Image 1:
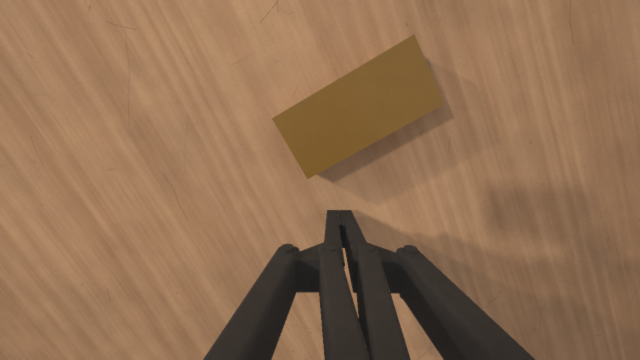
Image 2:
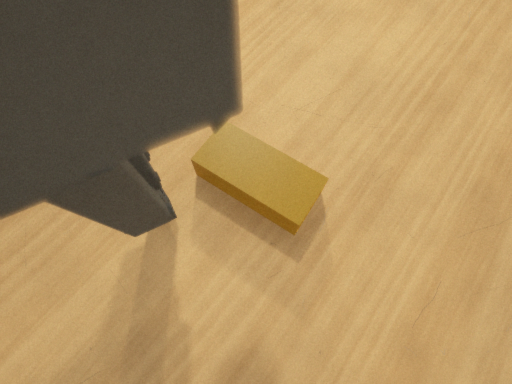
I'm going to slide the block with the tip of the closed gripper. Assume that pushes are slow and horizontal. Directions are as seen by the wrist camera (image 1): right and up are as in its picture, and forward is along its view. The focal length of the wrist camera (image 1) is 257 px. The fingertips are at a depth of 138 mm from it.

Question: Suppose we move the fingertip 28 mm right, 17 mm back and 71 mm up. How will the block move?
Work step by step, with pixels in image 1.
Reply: The push goes from (338, 220) to (400, 77).
In image 1, it goes mostly up.
The center of mass is at (354, 111).
The push's line passes right of the center of mass.
Pushing up, right of the center of mass, turns it counterclockwise.
Answer: It slides, and turns counterclockwise by about 25° (seen from above).

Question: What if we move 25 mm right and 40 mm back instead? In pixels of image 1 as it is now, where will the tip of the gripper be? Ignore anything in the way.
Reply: (410, 237)
